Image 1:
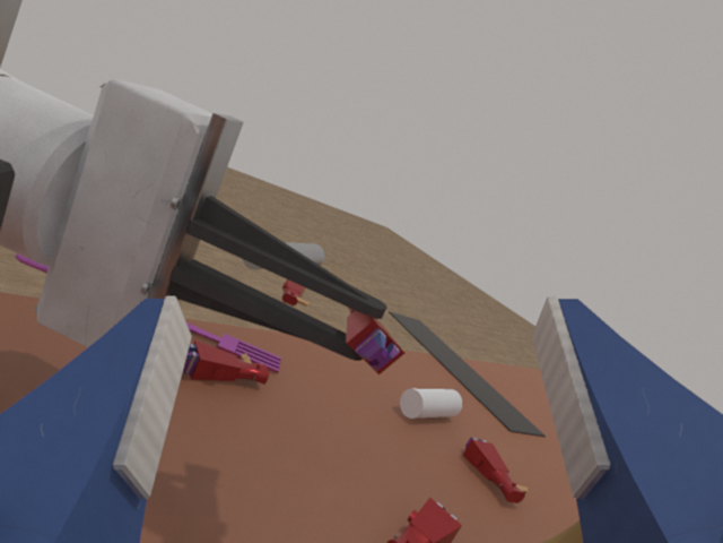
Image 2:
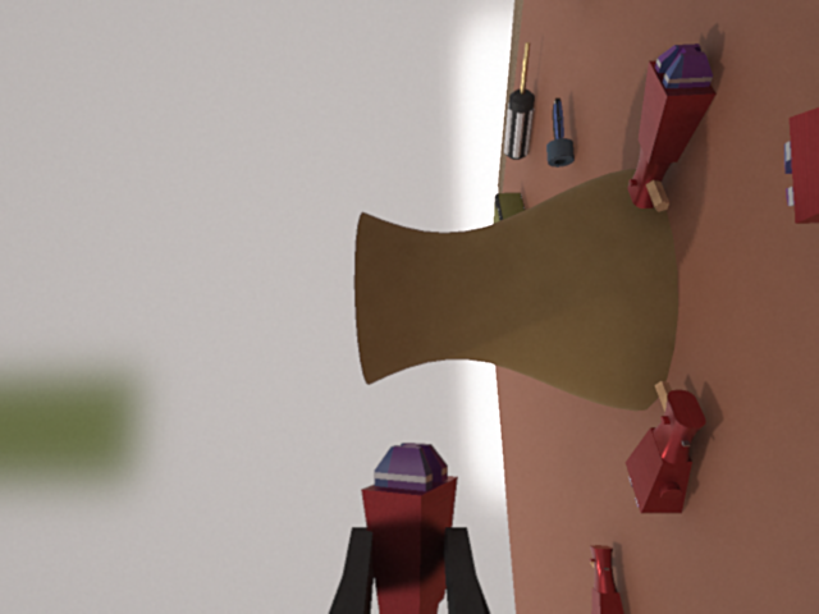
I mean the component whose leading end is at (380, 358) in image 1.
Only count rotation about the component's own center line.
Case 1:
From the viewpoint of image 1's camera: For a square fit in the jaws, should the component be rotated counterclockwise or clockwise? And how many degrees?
Counterclockwise, 26°
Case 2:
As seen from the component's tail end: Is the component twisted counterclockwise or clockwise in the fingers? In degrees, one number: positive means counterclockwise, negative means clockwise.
26
